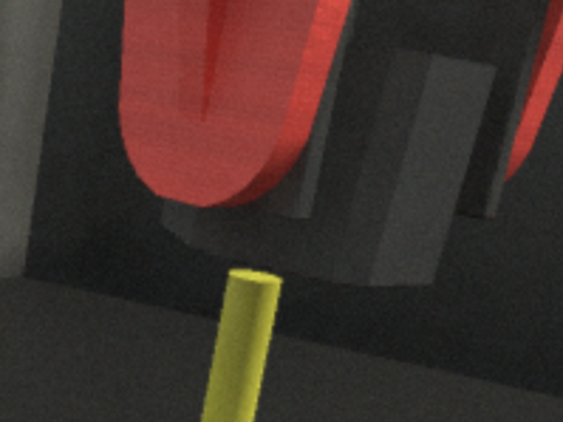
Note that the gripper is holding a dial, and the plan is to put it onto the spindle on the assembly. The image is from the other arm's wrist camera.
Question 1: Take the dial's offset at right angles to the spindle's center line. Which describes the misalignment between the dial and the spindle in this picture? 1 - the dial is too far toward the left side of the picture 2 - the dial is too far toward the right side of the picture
2
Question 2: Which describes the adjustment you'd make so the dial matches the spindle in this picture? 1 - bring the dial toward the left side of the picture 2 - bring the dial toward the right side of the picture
1
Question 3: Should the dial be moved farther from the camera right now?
Yes
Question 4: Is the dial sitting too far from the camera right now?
No
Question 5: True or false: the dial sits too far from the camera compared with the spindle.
False
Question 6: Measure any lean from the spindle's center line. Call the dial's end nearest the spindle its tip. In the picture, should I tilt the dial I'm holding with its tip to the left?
No
